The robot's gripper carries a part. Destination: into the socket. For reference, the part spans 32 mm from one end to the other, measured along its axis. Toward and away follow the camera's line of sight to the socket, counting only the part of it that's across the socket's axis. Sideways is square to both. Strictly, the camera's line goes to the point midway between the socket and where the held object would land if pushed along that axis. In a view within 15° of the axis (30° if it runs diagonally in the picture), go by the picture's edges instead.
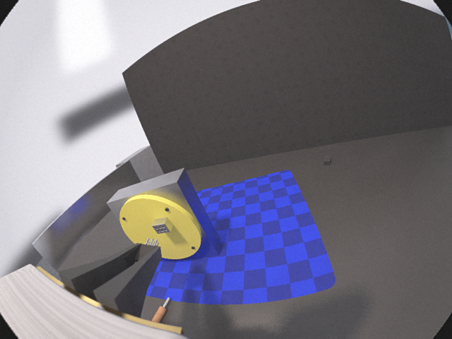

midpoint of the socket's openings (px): (160, 229)
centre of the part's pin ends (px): (153, 240)
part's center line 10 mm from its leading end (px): (150, 247)
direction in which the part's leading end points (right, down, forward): [0.03, -0.43, 0.90]
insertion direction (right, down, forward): [0.01, -0.43, 0.90]
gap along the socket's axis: 22 mm
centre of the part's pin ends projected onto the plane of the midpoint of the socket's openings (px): (159, 227)
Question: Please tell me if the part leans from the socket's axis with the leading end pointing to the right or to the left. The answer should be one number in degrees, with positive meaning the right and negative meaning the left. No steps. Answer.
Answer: +1.1
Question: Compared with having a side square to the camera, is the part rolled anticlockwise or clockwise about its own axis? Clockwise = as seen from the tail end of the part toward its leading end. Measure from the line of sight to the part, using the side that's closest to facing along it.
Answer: anticlockwise
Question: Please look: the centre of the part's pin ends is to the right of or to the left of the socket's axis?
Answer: left
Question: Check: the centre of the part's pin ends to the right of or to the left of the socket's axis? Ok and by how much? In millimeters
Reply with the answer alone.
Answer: 3 mm left
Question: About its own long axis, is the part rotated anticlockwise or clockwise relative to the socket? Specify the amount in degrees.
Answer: Unclear from this view: probably between 38.0° clockwise and 0.0°. A closer look or another angle would help.
